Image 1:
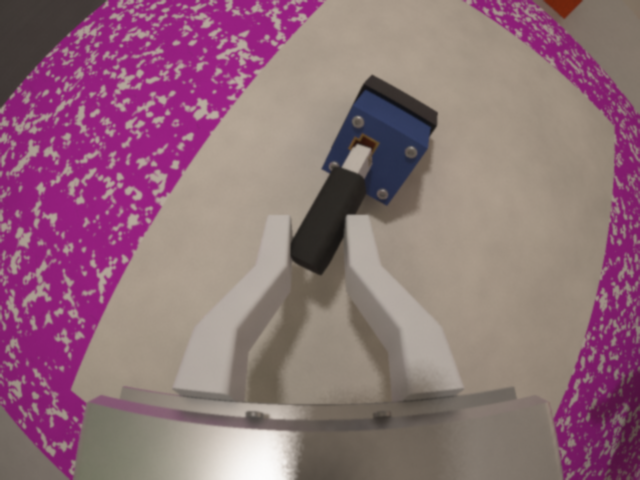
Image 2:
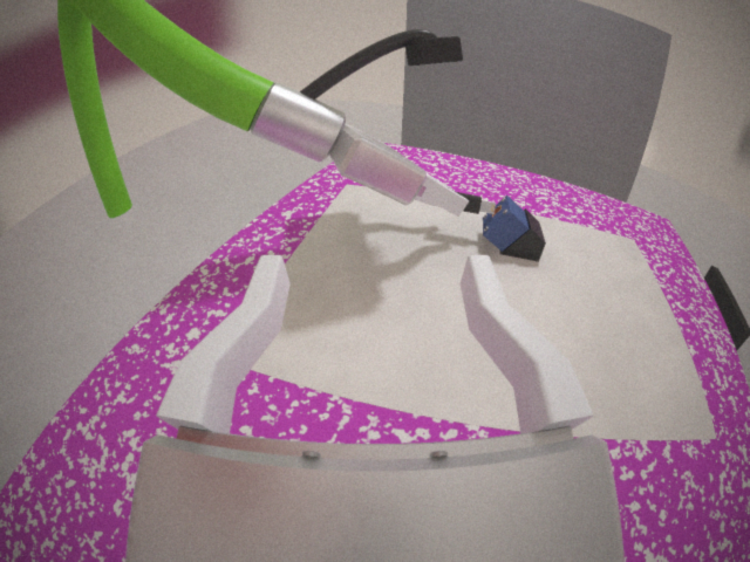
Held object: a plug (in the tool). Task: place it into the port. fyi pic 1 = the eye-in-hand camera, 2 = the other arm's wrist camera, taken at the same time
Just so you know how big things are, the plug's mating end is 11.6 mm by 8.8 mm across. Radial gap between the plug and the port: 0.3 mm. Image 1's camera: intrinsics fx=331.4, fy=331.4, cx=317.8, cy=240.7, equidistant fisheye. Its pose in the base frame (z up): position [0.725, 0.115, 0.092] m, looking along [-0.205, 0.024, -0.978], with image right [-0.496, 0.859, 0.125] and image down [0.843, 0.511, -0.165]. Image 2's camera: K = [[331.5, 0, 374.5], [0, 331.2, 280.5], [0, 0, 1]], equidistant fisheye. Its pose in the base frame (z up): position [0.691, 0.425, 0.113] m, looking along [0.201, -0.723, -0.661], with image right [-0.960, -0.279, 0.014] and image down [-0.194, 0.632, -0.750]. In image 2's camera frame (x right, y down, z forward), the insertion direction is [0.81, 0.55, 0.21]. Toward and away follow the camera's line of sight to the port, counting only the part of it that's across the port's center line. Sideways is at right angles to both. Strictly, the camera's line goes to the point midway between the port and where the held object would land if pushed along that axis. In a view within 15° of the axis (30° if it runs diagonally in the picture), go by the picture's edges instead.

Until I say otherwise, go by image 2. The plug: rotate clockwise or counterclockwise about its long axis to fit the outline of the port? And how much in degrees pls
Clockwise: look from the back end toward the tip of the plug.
clockwise, 21 degrees

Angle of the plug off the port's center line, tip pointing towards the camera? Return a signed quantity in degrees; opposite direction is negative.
11

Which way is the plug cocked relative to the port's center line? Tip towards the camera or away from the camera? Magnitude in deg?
towards, 11 degrees

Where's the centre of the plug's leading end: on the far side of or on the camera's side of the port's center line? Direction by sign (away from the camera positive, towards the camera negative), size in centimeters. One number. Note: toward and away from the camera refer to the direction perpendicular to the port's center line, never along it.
-0.1

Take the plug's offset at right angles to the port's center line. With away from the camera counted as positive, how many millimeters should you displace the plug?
1 mm

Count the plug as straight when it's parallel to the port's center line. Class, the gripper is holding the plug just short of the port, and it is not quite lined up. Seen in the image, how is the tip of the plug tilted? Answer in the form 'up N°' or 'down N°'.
up 30°

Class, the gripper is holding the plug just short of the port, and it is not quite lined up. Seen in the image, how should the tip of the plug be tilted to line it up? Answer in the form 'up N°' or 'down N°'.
down 30°
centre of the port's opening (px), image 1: (364, 149)
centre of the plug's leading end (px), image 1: (365, 153)
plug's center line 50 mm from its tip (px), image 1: (312, 250)
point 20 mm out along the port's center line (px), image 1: (353, 169)
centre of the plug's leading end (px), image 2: (494, 208)
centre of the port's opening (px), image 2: (496, 210)
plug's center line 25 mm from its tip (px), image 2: (470, 203)
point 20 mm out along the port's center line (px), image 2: (482, 198)
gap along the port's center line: 0.4 cm
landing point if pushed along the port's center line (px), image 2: (497, 210)
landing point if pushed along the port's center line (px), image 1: (367, 149)

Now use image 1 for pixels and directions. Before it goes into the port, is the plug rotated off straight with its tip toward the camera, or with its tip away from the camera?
It's rotated with its tip toward the camera.

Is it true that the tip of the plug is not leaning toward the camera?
No
